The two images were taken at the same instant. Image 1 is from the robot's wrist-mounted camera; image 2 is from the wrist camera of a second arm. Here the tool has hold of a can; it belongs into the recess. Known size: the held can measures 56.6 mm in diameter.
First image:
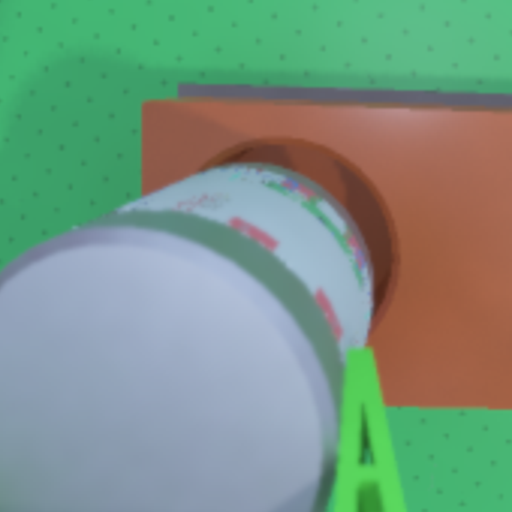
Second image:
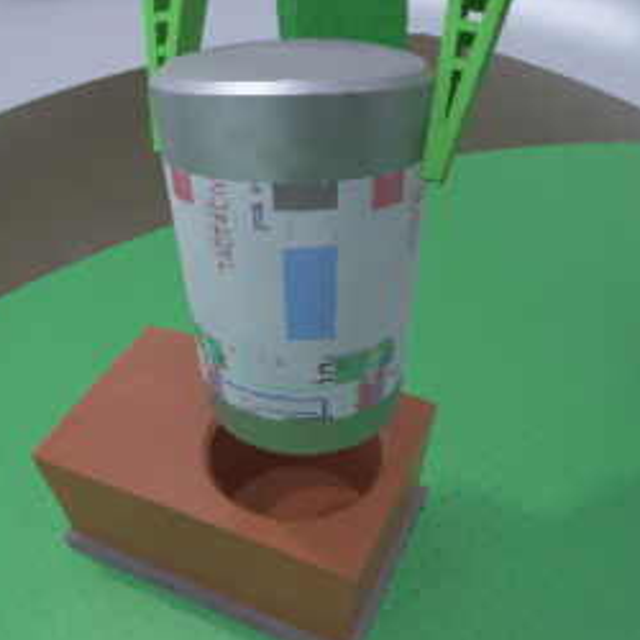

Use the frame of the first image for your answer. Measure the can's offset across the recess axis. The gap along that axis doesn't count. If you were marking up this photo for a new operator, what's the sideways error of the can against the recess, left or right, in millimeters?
Left, 3 mm
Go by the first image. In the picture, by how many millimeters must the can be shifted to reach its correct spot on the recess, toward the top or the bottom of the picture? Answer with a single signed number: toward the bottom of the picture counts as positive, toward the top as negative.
-1 mm
